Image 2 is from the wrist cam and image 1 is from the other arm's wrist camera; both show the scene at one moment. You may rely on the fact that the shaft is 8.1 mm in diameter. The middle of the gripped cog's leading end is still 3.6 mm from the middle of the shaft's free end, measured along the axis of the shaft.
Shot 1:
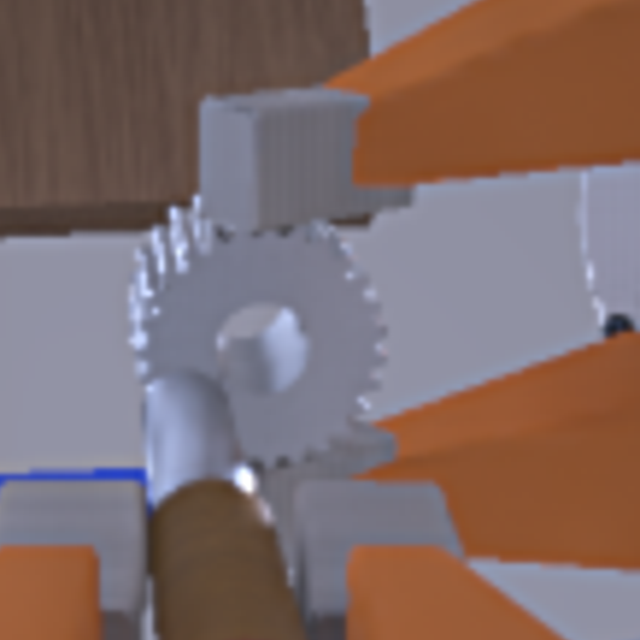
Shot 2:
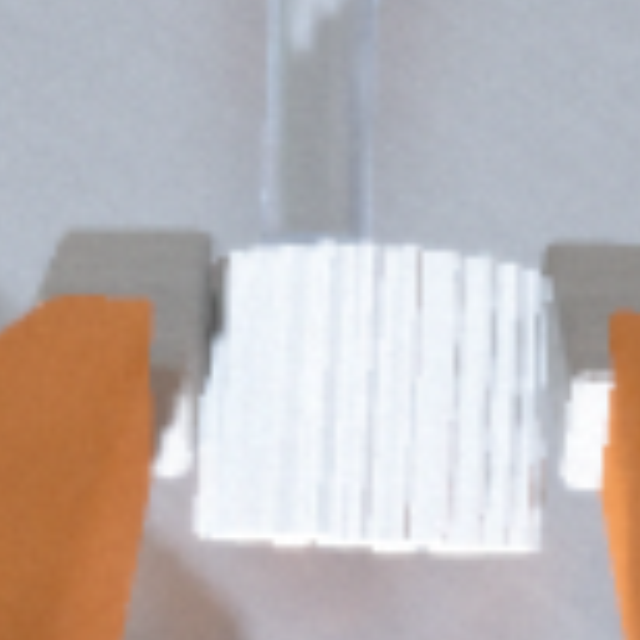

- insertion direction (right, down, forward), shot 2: [0.04, -0.99, 0.10]
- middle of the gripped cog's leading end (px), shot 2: [381, 277]

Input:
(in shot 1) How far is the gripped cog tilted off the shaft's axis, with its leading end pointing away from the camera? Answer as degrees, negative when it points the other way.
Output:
-1

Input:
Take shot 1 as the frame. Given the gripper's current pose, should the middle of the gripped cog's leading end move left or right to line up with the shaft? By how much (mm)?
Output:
left, 8.3 mm

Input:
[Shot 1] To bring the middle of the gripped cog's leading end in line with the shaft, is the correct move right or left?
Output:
left
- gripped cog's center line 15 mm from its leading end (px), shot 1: [246, 305]
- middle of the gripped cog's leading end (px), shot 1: [263, 349]
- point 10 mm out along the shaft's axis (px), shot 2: [310, 379]
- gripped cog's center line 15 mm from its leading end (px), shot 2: [370, 496]
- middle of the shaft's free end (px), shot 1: [185, 413]
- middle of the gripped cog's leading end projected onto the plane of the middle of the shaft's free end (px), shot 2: [383, 225]
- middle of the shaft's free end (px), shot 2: [315, 243]
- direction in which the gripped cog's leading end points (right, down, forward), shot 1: [0.04, 0.44, -0.90]
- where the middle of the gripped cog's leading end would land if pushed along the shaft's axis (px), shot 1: [267, 361]

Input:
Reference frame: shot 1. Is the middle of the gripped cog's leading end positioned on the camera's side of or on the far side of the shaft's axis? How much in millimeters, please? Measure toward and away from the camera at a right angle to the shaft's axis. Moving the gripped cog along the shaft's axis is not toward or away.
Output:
camera's side, 2.6 mm
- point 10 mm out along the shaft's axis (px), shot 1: [178, 376]
